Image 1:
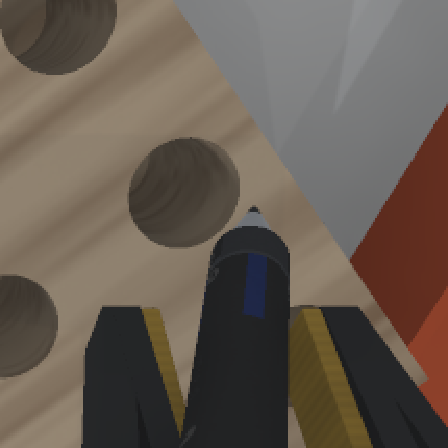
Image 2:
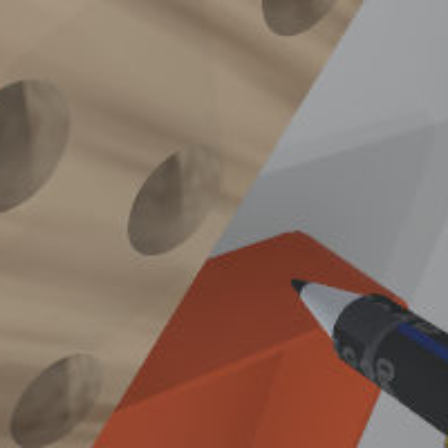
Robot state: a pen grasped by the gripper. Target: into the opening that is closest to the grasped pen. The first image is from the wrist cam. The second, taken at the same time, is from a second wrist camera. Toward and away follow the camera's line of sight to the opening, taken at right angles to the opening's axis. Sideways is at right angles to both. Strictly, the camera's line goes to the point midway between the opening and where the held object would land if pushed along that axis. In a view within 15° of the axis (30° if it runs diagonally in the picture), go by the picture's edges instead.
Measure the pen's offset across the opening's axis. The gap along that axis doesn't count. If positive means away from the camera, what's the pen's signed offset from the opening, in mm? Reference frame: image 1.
+0.7 mm

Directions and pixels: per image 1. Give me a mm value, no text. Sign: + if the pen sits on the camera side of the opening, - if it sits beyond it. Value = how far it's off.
-0.7

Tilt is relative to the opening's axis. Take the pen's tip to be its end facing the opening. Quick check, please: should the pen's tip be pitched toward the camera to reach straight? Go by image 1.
Yes

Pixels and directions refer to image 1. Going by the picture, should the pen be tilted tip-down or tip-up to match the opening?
tip-down

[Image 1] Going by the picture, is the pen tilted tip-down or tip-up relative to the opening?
tip-up
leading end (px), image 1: (254, 209)
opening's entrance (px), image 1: (184, 193)
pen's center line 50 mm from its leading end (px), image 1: (236, 409)
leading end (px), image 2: (293, 281)
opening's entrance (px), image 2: (175, 201)
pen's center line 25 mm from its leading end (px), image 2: (413, 361)
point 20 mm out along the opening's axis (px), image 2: (288, 283)
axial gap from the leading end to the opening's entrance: 19.5 mm
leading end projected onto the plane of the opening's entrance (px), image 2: (184, 202)
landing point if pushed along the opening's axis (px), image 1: (193, 184)

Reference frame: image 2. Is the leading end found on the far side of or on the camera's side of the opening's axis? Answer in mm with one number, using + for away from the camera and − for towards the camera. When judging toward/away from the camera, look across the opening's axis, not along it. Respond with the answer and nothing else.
1.8

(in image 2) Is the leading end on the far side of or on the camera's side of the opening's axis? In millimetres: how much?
far side, 1.8 mm
